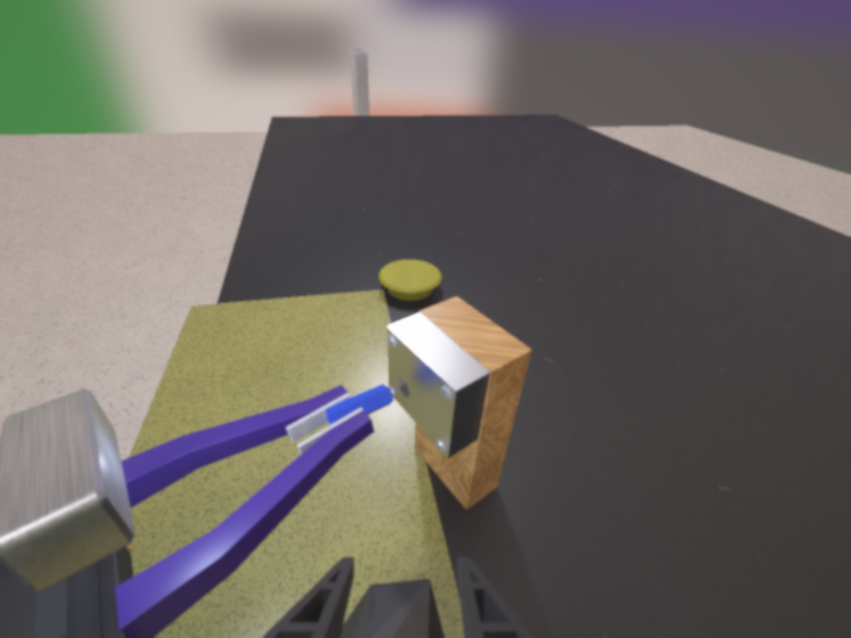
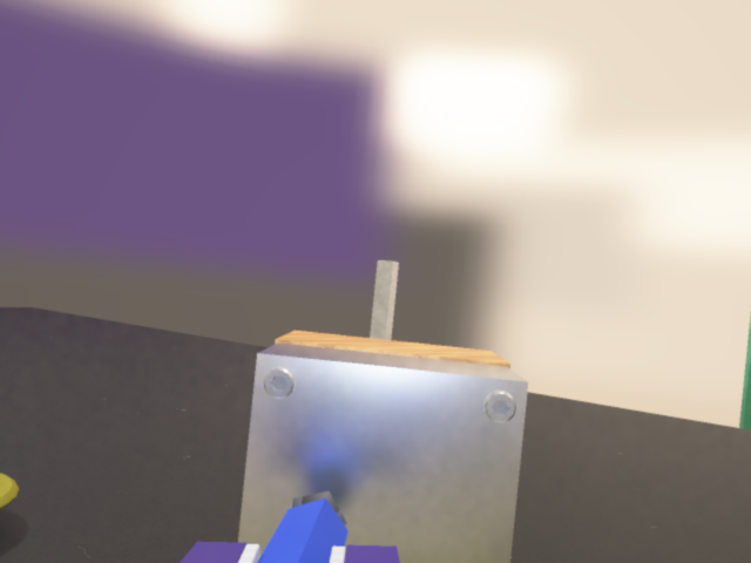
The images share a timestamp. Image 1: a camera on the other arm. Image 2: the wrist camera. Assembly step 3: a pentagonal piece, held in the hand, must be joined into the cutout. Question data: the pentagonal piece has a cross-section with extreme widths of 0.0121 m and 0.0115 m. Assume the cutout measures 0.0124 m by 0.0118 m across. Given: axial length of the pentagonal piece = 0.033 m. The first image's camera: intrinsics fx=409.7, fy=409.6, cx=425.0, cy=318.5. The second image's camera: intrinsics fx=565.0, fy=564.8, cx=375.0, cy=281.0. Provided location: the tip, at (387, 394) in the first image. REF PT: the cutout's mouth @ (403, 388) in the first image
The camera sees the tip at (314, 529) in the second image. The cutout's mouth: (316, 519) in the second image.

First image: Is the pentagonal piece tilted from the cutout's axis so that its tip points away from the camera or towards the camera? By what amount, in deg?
0°

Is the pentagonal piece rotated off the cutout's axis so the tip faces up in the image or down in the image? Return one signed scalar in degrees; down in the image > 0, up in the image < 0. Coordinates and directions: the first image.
2

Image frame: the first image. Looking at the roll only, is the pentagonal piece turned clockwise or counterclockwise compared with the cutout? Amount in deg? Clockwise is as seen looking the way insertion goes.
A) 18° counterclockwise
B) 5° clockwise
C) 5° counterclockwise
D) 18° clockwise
C

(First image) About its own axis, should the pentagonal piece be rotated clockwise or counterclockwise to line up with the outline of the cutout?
Clockwise

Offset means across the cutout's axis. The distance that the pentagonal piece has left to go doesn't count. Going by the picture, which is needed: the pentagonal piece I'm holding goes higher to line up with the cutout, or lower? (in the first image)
lower

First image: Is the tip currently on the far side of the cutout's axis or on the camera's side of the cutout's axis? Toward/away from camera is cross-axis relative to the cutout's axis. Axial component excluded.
Camera's side

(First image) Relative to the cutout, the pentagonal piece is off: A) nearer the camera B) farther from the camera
A
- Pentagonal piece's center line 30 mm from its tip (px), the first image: (336, 417)
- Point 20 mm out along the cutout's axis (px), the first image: (372, 403)
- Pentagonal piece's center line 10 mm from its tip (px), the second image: (305, 553)
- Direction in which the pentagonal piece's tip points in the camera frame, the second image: [0.06, 0.03, 1.00]
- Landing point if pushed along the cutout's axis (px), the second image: (322, 507)
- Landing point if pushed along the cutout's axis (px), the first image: (404, 385)
